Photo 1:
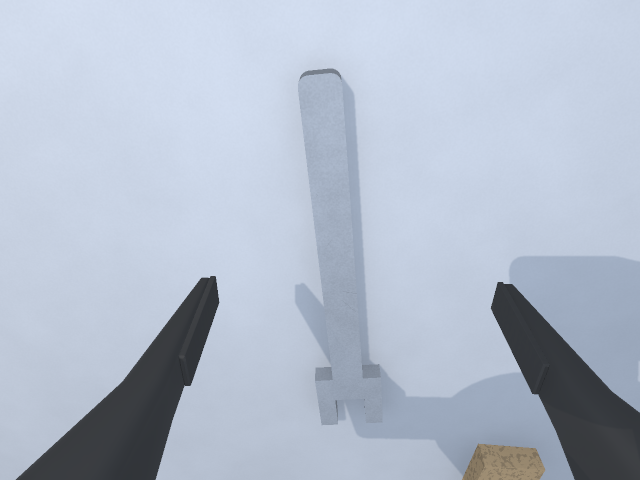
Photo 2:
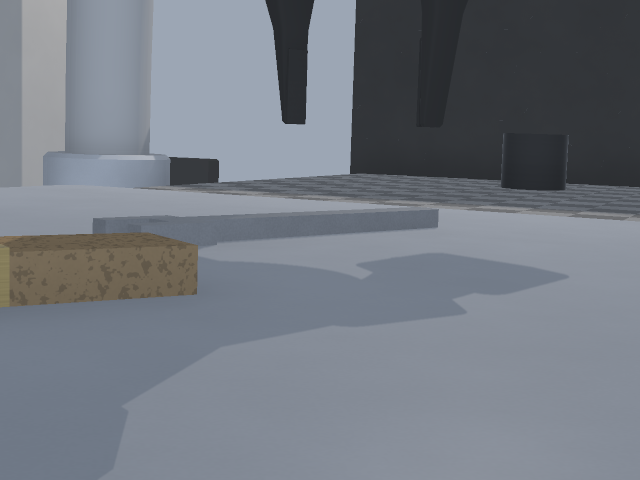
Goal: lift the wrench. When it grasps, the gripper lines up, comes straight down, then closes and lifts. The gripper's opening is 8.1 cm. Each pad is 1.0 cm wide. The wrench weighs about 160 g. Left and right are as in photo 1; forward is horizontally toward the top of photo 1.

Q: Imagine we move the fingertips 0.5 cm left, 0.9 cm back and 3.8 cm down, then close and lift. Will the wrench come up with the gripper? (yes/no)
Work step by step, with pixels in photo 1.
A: Open fingertips: [229, 248] and [442, 252]
Their height above the table: 0.5 cm
Way in: clear.
The fingers overlap it by 0.3 cm from their tips.
Width at the pads: 1.4 cm
Once gripped, the pads press on it about 5° from head-on.
Weight: about 160 g
Center of mass: [340, 299], 2.4 cm horizontally from the middle of where it's gripped
The pads can hold that.
Answer: yes

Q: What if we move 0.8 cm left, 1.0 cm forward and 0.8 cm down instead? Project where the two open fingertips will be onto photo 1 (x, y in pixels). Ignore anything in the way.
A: [193, 246] and [464, 251]

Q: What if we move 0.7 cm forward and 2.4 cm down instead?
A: [231, 229] and [474, 233]
